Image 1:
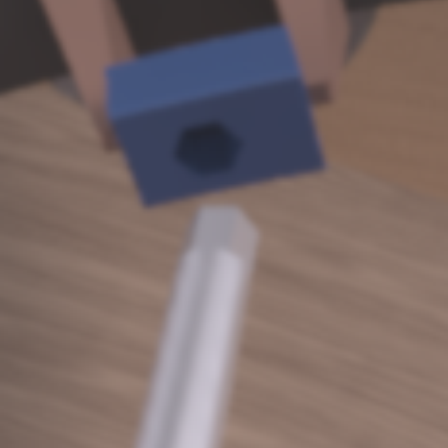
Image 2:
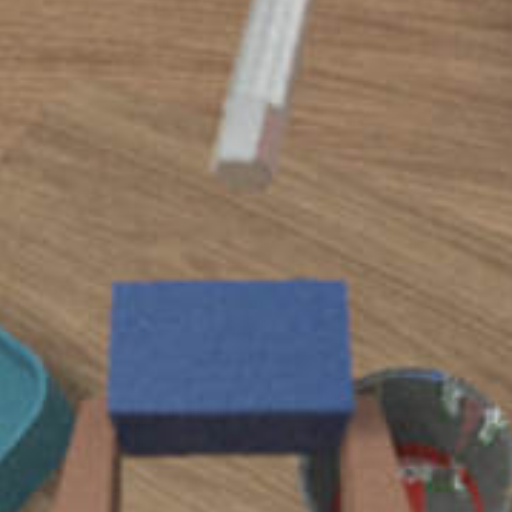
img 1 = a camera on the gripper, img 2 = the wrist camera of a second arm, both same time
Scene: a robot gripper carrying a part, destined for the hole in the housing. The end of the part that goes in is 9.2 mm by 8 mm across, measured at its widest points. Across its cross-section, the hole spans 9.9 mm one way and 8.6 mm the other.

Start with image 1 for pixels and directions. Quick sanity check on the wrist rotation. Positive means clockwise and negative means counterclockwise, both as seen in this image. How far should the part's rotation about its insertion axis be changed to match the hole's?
-10°
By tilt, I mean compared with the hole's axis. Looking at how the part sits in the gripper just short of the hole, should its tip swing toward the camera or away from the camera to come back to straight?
Its tip should swing 2° away from the camera.
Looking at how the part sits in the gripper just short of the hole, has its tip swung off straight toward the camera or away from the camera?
Its tip has swung 2° toward the camera.
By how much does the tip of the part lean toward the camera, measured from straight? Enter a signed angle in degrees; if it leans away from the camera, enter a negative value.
2°
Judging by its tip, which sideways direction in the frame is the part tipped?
Right
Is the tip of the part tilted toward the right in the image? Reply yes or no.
yes
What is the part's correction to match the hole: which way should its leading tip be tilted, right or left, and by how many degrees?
Left, 12 degrees
